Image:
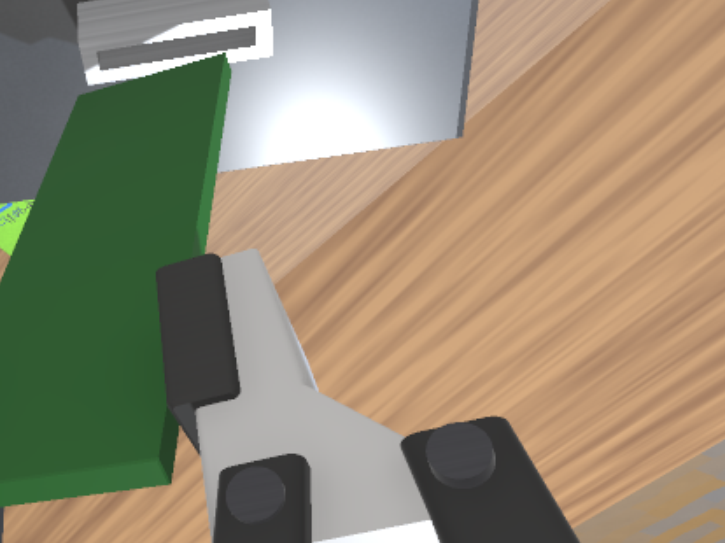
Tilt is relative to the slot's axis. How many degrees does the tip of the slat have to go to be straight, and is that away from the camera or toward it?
14°, toward the camera

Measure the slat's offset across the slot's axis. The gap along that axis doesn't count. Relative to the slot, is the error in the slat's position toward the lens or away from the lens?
Away from the lens

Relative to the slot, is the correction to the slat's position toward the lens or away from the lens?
Toward the lens

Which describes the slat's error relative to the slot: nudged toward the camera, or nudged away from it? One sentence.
It's nudged away from the camera.

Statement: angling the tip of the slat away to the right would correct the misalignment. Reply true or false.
false

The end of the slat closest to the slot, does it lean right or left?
It leans right.

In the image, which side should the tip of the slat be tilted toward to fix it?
Left

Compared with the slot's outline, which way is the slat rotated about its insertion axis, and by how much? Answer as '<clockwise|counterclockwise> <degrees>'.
counterclockwise 13

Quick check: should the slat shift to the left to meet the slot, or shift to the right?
It should shift to the right.

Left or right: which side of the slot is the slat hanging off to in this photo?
left

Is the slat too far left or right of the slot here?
left
